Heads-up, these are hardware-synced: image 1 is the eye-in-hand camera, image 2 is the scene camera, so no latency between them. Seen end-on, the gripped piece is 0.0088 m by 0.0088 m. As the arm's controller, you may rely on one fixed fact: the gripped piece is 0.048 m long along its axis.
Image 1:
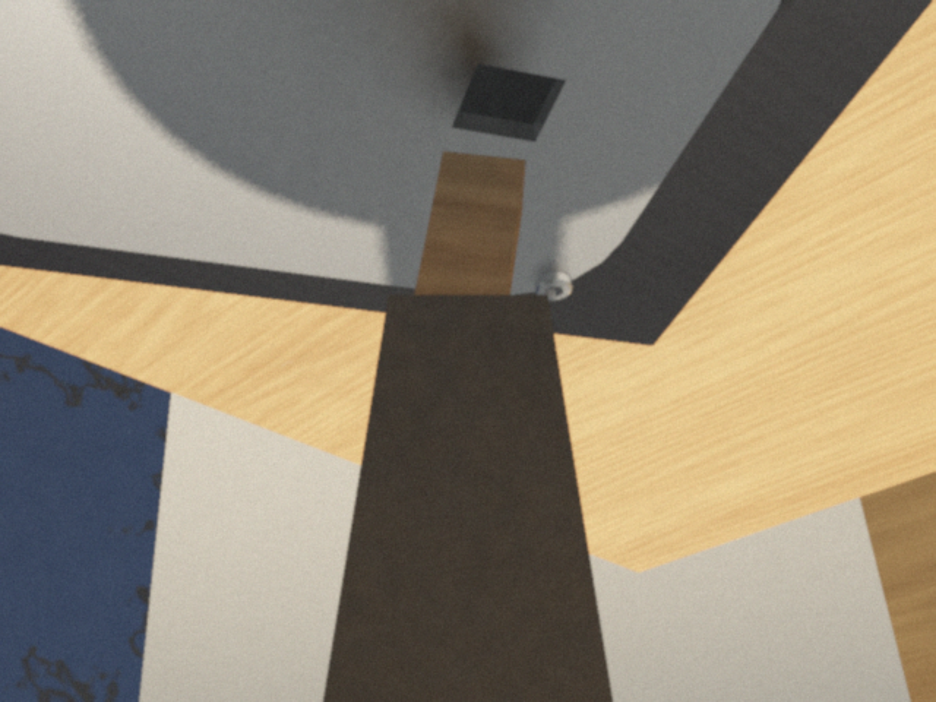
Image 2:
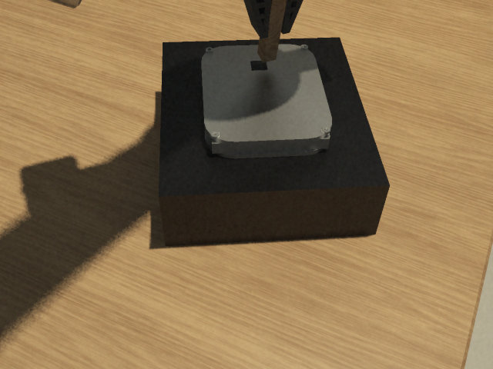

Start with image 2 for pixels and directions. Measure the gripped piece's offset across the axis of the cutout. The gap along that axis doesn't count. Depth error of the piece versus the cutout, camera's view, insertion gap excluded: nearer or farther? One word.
nearer

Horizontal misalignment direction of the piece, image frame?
right

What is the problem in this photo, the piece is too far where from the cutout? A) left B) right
B

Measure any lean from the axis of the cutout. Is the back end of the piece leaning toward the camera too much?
Yes

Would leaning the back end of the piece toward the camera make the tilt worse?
Yes

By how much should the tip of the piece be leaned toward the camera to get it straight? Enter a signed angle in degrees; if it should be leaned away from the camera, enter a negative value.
10°

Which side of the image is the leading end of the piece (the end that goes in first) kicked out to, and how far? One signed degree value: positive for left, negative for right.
4°

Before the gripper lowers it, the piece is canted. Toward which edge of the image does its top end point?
Right

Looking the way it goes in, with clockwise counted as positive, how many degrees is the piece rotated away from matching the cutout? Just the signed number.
-17

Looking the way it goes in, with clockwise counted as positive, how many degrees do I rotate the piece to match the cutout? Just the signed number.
+17
